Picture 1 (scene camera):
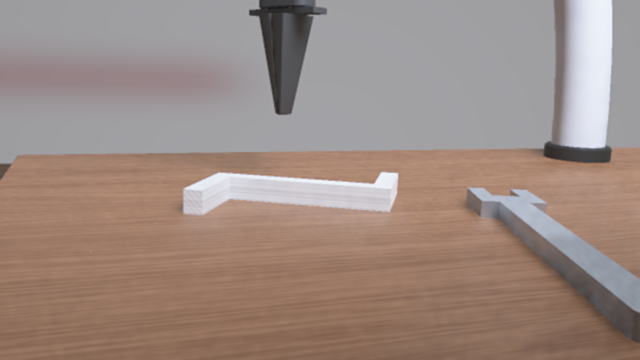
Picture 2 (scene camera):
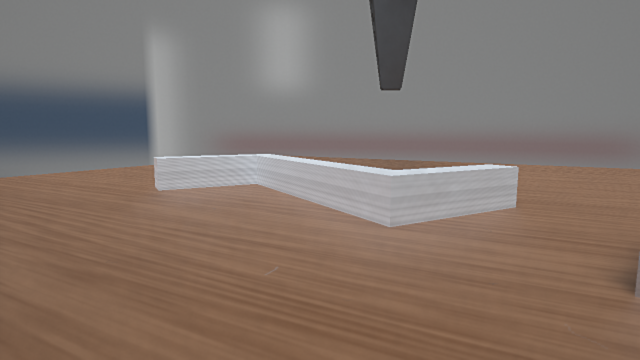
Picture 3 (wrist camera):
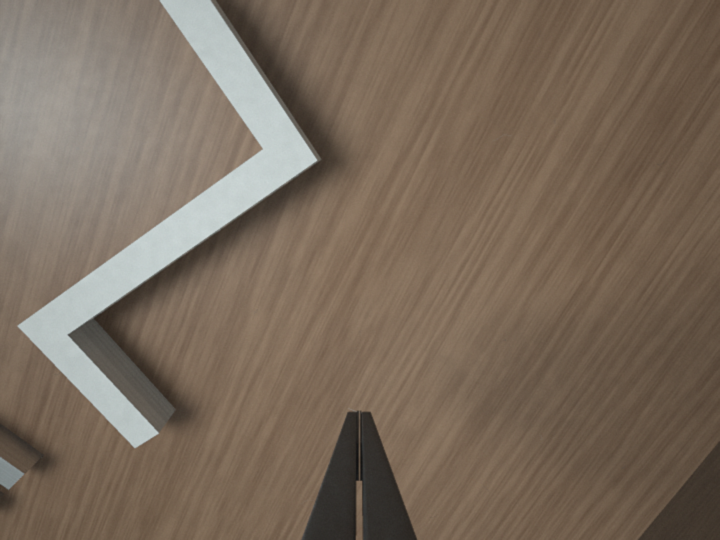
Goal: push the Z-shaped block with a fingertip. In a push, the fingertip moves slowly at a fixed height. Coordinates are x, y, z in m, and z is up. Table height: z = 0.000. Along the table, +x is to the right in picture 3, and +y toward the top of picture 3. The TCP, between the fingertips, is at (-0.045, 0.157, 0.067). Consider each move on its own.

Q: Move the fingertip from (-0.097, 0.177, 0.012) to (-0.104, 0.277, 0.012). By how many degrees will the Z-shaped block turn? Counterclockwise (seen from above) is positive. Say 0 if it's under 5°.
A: 23

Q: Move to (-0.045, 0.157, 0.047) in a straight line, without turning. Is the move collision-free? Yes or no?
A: Yes

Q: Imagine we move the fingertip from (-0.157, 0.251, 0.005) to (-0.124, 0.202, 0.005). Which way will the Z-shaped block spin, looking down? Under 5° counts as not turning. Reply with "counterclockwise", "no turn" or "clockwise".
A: no turn

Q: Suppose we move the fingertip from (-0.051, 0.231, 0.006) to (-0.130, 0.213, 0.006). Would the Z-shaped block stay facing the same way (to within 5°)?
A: No

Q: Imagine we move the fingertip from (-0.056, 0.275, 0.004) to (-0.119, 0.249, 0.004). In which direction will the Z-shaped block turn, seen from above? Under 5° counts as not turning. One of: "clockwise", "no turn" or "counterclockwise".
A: counterclockwise

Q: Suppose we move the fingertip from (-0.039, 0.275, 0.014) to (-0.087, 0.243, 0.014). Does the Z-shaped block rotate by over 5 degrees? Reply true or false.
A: false

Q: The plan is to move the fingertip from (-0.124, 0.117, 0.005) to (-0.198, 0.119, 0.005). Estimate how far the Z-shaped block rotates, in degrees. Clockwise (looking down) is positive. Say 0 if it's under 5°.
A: 23
